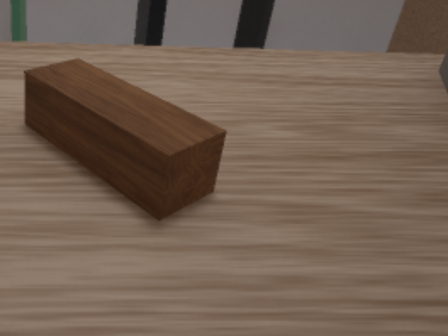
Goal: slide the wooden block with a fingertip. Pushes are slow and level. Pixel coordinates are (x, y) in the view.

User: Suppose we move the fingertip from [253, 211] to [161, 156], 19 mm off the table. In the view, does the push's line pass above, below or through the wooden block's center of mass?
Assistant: Through it

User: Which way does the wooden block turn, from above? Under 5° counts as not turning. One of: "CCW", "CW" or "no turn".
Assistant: no turn
